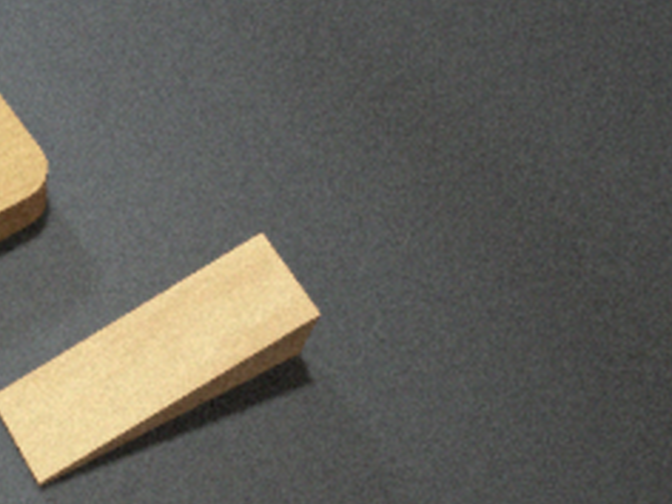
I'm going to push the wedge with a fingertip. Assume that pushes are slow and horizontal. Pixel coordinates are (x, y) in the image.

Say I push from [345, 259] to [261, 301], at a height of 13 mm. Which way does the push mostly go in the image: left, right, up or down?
left

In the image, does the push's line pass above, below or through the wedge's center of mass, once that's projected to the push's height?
Through it

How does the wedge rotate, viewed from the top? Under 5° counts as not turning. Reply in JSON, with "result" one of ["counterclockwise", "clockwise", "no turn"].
{"result": "no turn"}
